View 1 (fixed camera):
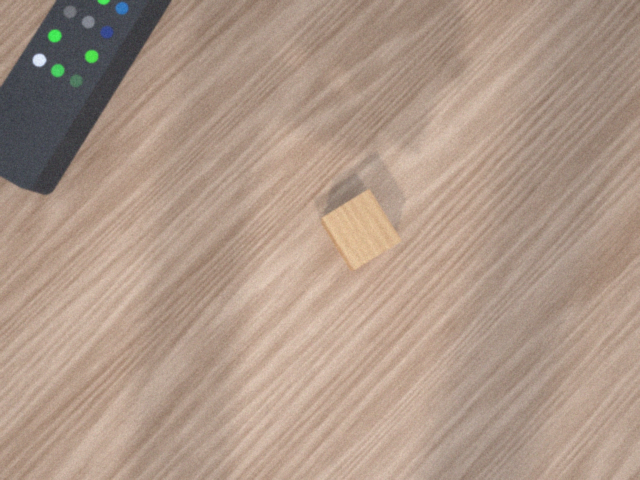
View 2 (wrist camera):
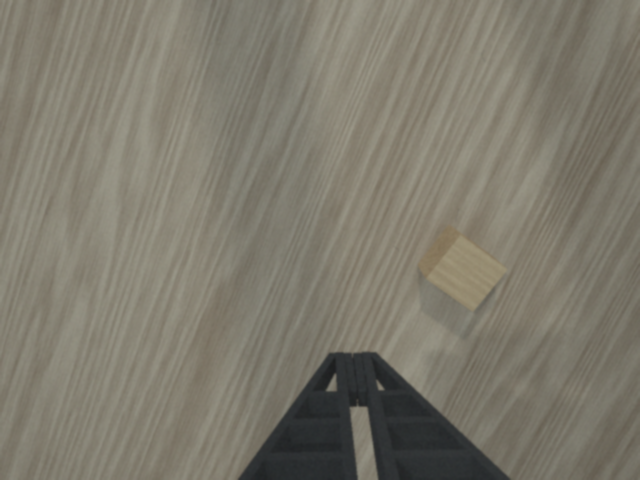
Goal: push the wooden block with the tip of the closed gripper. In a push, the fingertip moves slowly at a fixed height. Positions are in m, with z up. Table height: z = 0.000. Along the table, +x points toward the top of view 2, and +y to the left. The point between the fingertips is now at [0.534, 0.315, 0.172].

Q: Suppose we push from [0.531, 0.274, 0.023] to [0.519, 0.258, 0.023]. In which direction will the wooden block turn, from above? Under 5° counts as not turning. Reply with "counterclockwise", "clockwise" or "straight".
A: straight
